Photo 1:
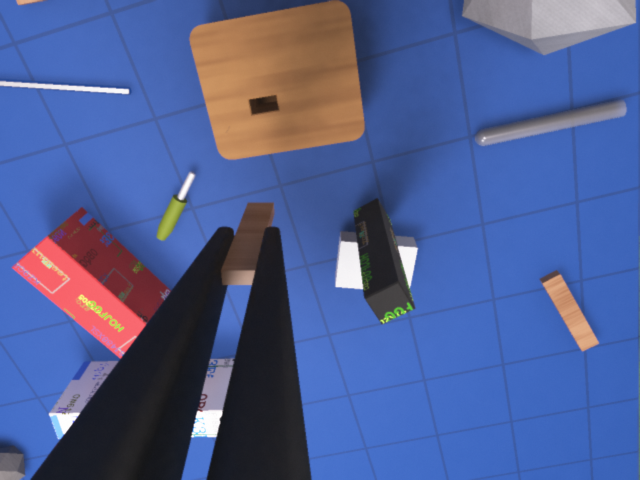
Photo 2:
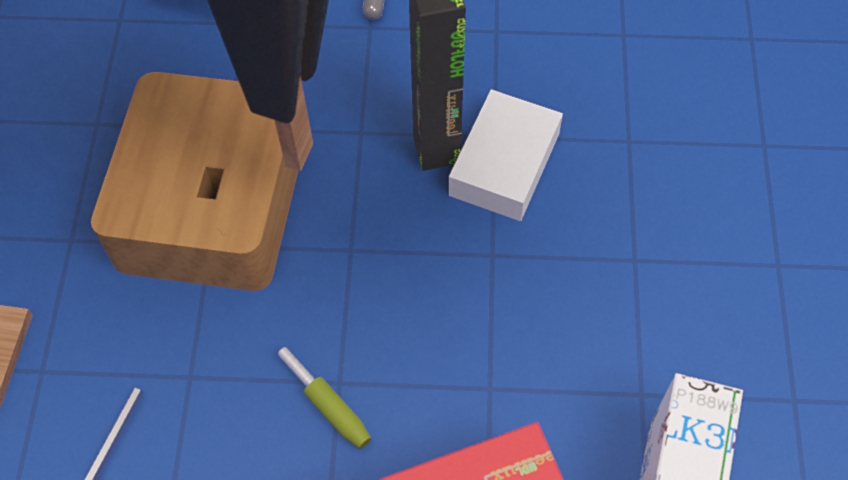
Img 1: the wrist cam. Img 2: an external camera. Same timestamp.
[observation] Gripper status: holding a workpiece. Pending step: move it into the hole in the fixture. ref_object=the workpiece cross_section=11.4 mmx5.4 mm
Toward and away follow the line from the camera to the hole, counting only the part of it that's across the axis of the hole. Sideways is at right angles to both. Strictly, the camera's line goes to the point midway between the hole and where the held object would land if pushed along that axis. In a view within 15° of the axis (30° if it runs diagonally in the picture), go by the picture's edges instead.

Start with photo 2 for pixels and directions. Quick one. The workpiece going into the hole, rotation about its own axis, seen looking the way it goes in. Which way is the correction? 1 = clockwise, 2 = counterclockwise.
2
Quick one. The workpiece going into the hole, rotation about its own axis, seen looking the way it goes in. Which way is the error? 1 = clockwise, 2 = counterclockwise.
1
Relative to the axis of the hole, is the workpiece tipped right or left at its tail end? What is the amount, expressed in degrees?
0 deg
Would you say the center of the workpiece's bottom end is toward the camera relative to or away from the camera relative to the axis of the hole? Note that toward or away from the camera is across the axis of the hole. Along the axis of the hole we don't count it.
Toward
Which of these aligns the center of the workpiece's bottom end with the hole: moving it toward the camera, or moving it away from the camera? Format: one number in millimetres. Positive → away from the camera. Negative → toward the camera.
20.9
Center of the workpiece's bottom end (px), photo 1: [261, 208]
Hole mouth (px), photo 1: [263, 104]
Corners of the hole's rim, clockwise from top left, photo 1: [248, 99], [275, 95], [278, 110], [251, 114]
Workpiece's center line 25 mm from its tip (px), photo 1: [253, 231]
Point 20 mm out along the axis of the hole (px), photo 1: [258, 113]
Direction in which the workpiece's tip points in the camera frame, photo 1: [0.01, -0.42, 0.91]
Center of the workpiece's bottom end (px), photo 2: [299, 155]
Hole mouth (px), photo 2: [210, 182]
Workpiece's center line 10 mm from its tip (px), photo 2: [295, 137]
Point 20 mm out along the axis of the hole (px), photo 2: [199, 151]
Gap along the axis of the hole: 34.4 mm
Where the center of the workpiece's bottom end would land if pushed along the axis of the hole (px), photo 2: [309, 207]
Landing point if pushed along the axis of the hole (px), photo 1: [269, 182]
